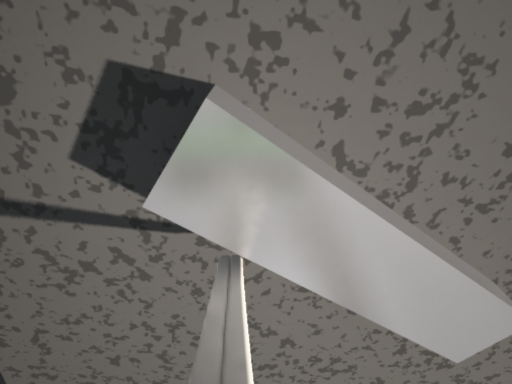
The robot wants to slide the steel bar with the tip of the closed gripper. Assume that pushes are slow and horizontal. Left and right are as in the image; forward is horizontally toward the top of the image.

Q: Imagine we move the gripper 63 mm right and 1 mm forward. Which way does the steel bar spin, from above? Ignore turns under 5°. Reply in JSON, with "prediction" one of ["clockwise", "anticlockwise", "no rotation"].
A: {"prediction": "clockwise"}

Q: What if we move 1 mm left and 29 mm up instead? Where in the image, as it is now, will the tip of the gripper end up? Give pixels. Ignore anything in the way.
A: (224, 315)

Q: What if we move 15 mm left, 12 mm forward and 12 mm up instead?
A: (190, 258)

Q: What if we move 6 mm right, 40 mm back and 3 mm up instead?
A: (244, 319)

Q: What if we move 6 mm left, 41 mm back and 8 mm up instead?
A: (221, 328)
